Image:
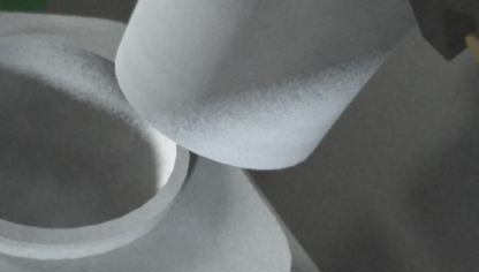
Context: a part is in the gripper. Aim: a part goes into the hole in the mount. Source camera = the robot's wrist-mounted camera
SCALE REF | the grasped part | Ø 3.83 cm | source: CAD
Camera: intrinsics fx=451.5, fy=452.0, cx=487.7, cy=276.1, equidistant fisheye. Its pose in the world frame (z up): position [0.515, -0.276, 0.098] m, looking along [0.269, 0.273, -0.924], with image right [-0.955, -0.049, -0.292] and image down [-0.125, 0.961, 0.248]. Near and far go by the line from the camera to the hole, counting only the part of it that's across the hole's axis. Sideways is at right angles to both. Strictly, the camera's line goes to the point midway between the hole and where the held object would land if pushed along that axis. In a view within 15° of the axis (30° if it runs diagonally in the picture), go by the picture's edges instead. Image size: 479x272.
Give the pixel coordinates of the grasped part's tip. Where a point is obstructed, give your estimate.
[222, 86]
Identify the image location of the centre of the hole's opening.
[56, 116]
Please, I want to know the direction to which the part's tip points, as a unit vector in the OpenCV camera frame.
[-0.70, 0.58, 0.43]
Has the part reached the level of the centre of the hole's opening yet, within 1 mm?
No
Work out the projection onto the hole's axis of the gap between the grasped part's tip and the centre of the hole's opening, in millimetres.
6 mm
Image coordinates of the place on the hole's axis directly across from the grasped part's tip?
[67, 77]
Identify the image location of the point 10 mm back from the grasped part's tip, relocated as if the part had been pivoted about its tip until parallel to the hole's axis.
[254, 37]
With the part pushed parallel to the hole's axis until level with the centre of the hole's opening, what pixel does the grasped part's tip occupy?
[206, 115]
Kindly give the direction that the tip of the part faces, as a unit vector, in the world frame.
[0.71, 0.70, -0.05]
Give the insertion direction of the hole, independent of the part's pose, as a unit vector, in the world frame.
[0.70, 0.71, 0.00]
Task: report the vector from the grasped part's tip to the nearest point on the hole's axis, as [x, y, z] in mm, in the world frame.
[0.5, -0.5, 27.5]
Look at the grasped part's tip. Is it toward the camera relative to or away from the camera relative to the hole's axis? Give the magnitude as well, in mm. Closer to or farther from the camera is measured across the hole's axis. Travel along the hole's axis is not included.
Away, 15 mm
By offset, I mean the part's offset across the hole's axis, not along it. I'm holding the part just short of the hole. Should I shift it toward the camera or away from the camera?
I should shift it toward the camera.
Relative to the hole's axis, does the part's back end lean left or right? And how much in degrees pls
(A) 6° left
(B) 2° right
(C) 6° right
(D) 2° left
D
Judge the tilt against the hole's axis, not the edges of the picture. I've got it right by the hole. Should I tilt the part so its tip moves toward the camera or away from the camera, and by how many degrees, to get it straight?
Tip toward the camera, 2°
